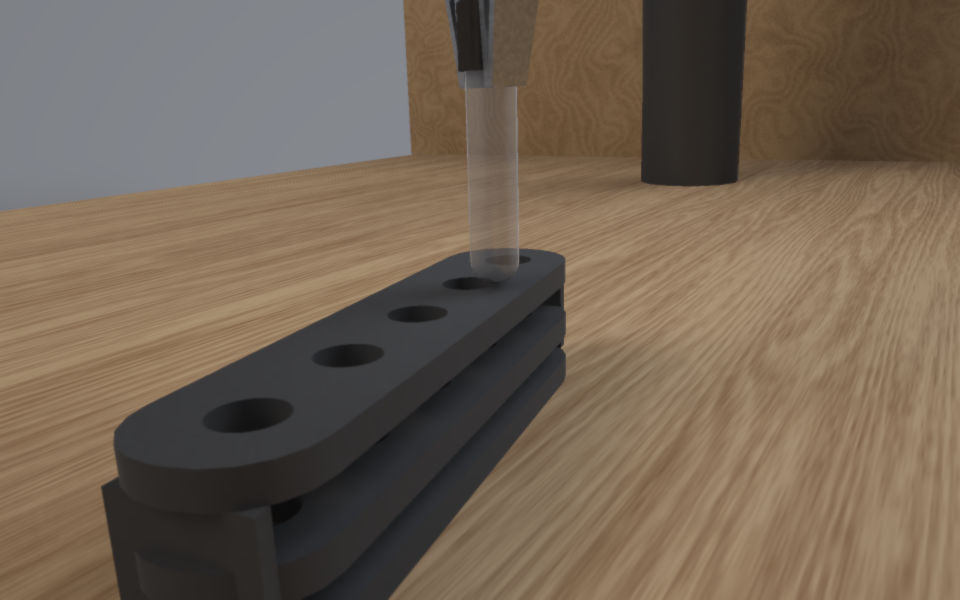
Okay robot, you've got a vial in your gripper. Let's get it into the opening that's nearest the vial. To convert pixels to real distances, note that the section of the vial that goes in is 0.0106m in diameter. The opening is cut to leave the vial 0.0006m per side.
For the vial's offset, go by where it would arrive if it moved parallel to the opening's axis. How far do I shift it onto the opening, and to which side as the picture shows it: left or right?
5.9 mm to the left
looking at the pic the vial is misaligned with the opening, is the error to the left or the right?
to the right
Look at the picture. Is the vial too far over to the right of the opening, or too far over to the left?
right
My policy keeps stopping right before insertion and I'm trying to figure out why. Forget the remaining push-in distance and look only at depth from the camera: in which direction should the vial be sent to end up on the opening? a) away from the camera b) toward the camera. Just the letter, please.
a
